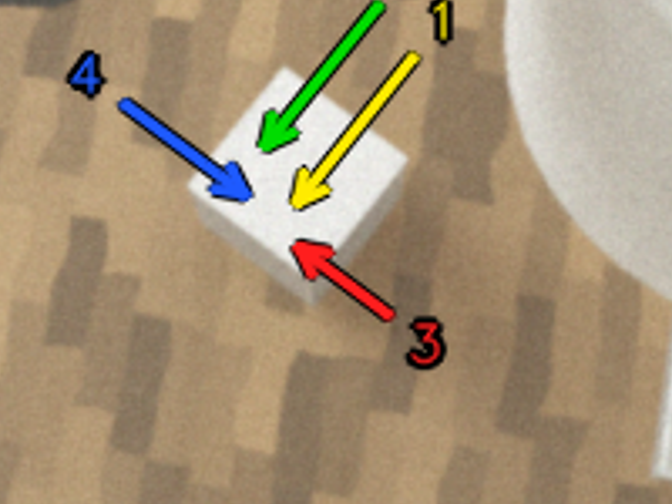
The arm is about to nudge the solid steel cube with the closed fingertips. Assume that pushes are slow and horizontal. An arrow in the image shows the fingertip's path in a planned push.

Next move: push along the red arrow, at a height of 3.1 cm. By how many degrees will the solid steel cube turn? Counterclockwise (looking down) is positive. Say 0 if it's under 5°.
-16
